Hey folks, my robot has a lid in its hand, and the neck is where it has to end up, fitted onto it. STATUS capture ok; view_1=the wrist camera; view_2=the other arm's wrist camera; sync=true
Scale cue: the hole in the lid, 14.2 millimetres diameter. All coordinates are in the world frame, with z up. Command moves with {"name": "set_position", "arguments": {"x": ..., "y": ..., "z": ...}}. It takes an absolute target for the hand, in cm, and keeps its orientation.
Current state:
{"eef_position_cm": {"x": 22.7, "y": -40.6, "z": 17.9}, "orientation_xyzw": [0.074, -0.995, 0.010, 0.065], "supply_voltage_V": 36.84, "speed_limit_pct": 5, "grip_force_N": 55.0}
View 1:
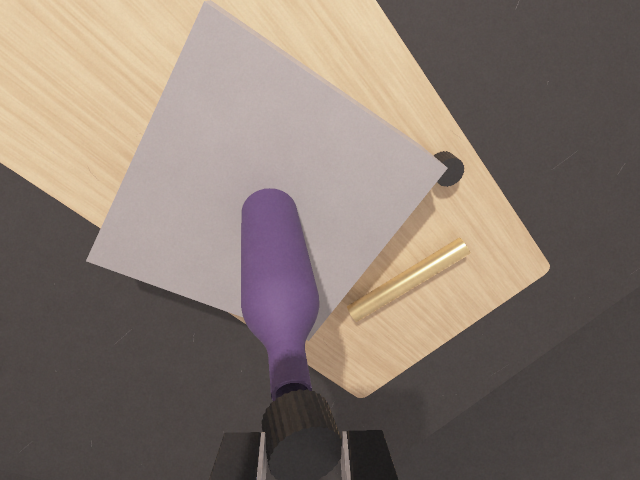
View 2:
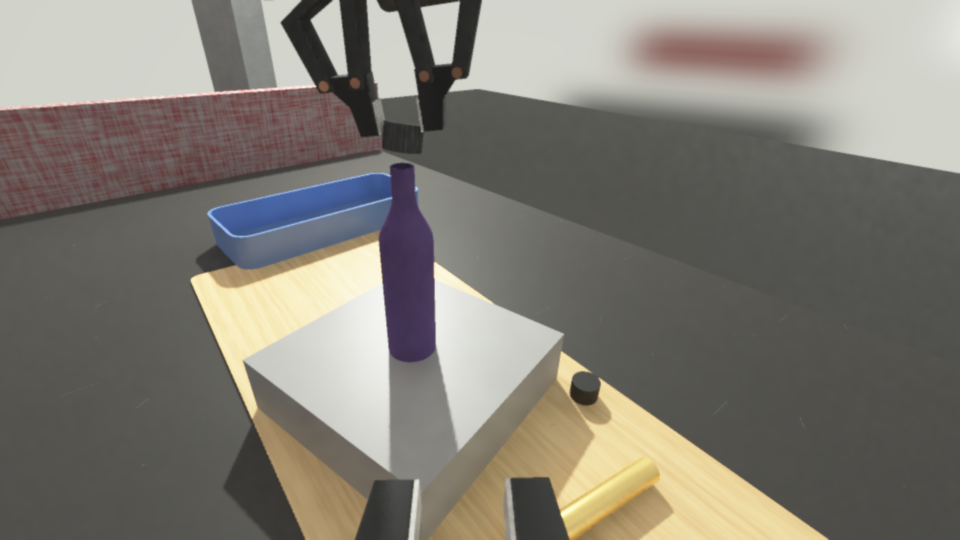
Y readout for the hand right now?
-40.6

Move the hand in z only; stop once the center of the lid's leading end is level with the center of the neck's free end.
{"name": "set_position", "arguments": {"x": 22.7, "y": -40.6, "z": 17.1}}

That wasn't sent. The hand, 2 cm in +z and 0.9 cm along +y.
{"name": "set_position", "arguments": {"x": 22.7, "y": -39.7, "z": 19.9}}
